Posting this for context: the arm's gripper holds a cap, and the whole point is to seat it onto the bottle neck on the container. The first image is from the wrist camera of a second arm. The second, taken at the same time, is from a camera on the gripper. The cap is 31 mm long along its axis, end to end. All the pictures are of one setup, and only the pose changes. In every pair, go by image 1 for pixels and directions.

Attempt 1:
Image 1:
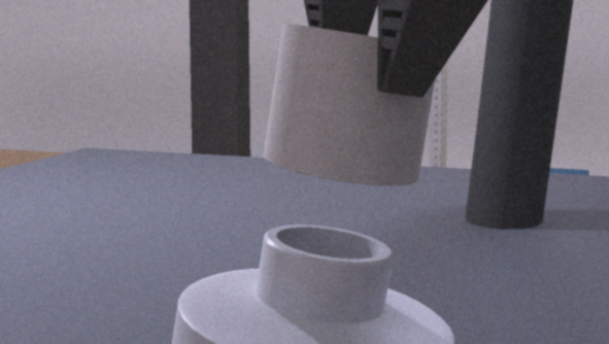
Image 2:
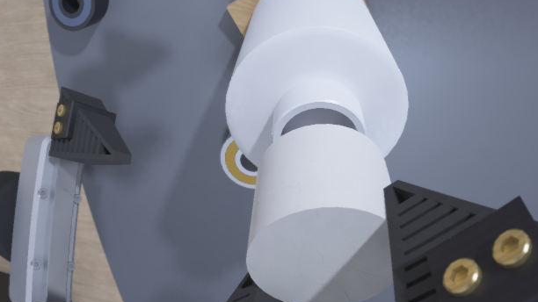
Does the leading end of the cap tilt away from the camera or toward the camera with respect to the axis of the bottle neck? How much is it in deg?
0 degrees
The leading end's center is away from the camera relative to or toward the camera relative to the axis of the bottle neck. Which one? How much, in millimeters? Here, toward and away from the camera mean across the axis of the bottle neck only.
0.0 mm
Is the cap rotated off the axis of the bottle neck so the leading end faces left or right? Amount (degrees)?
0 degrees
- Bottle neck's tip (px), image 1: (329, 242)

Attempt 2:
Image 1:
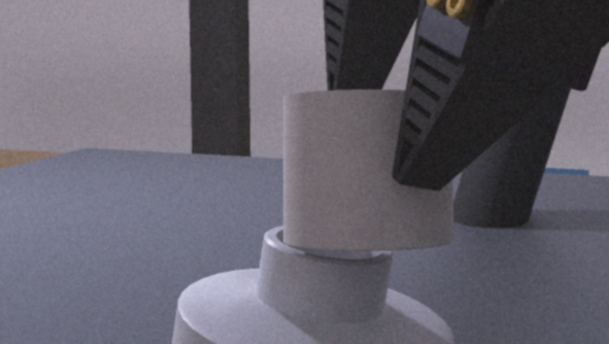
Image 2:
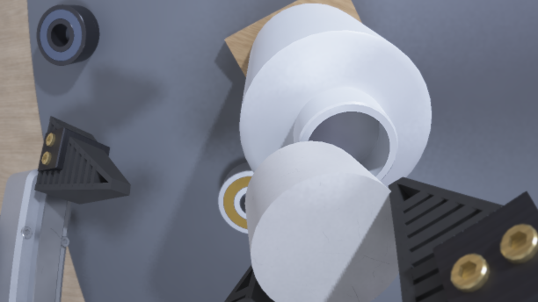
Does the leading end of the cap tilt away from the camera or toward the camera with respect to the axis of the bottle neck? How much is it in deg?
9 degrees toward
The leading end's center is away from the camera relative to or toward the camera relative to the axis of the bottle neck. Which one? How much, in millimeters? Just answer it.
15.4 mm toward
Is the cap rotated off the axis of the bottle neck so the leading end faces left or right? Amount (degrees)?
10 degrees right
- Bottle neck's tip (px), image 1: (329, 242)

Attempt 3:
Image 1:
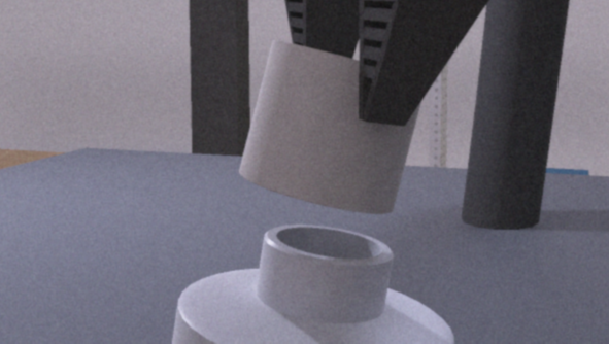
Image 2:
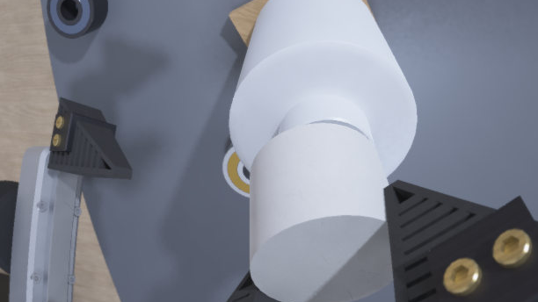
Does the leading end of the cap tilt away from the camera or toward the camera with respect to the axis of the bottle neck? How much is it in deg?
3 degrees toward
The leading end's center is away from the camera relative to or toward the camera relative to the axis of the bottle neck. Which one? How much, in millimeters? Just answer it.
2.3 mm toward
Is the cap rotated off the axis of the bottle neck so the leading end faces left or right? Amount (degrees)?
6 degrees left
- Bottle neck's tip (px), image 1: (329, 242)

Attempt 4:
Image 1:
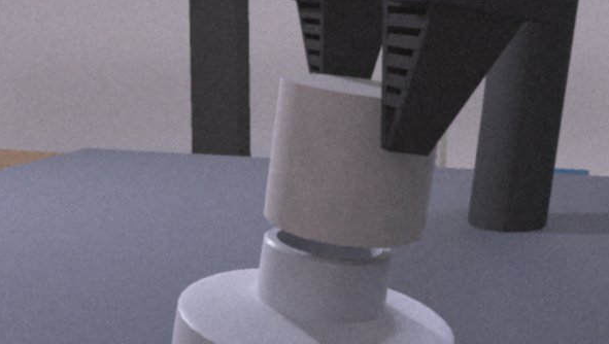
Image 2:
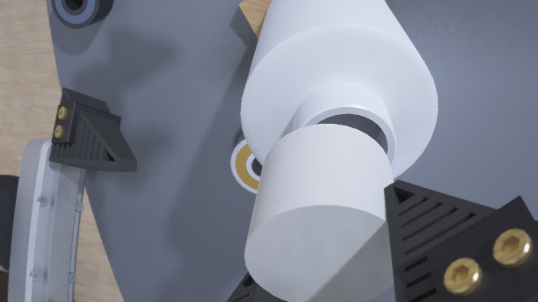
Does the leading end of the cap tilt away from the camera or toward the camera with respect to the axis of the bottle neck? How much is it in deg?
2 degrees away
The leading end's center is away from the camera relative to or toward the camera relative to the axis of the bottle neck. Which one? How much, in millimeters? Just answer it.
6.5 mm toward
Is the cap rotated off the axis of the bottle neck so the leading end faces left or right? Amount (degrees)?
1 degree right
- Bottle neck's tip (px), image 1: (329, 242)
